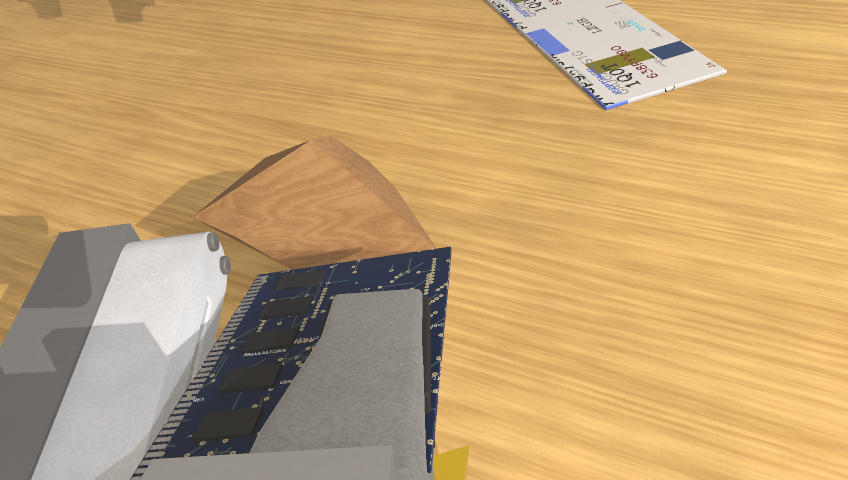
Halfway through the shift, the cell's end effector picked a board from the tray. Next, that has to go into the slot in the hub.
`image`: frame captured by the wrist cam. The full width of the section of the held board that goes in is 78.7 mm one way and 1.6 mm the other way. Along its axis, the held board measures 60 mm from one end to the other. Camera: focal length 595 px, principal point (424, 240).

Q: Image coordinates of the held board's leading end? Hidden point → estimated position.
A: (206, 360)
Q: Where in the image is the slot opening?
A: (180, 424)
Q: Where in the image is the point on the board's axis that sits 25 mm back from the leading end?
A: (300, 349)
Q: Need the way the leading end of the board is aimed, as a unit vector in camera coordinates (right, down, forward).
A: [-0.97, 0.15, 0.17]
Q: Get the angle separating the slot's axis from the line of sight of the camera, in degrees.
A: 65
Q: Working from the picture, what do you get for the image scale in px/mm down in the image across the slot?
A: 4.2
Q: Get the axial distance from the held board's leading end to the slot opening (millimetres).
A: 7.7
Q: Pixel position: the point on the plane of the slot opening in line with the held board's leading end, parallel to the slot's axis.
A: (176, 364)
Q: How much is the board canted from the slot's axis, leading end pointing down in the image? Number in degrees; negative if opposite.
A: -1
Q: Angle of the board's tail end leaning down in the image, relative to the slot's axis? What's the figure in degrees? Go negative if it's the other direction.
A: 1
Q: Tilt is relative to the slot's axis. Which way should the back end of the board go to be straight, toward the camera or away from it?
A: Away from the camera, by 9°.
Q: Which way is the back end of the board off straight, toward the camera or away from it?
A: Toward the camera, by 9°.
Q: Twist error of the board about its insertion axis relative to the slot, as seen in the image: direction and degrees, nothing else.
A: clockwise 18°
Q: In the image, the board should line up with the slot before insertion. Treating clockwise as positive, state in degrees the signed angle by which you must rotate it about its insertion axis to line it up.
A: -18°
